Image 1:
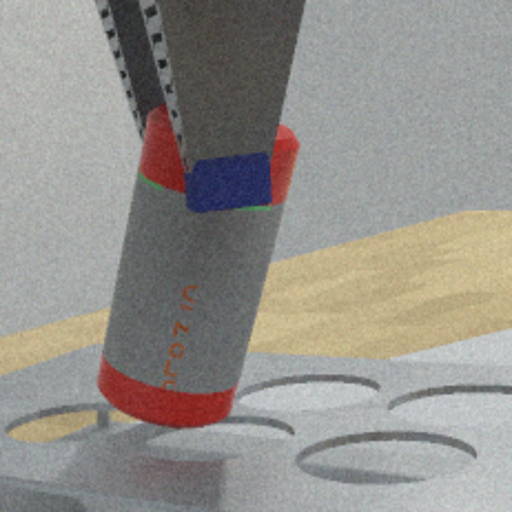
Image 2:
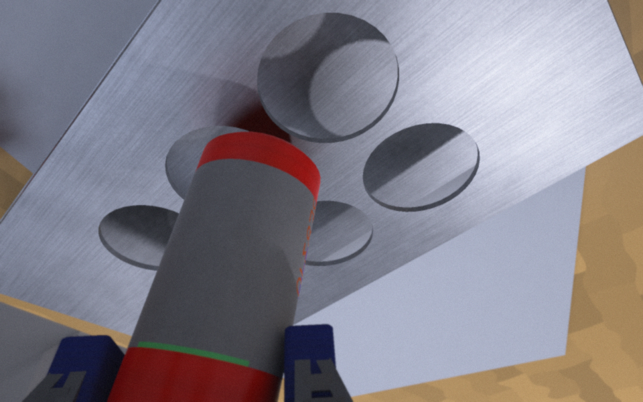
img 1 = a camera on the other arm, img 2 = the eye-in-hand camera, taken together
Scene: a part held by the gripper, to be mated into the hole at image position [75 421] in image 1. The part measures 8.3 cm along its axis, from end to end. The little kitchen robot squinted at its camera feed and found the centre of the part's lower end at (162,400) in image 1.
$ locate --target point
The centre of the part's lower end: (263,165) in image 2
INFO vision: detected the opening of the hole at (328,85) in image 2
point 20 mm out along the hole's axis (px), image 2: (334,127)
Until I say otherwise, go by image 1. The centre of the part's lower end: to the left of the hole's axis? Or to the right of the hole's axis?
right
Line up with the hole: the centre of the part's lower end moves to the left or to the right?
left
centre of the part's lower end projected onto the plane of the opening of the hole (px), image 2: (264,150)
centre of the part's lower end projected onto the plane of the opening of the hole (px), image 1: (165,429)
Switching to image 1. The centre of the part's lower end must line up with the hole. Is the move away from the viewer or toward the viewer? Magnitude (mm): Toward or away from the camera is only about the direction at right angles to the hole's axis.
away, 17.3 mm
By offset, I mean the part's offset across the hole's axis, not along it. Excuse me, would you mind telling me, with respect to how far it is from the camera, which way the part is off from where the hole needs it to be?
Too near the camera
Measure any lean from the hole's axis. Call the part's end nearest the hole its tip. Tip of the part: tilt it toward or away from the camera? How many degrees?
Toward, 11°
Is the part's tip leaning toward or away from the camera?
It's leaning away from the camera.
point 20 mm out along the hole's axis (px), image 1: (67,349)
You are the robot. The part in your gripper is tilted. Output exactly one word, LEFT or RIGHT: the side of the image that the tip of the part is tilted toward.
LEFT
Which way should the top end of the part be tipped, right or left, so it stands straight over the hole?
It should be tipped left.
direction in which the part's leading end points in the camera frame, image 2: [0.16, -0.85, 0.49]
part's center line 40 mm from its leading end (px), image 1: (196,250)
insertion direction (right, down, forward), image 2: [-0.05, -0.71, 0.71]
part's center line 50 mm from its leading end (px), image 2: (215,336)
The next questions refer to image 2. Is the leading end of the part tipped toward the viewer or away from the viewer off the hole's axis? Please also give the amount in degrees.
toward, 16°
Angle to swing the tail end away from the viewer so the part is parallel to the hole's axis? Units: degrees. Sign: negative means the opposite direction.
-16
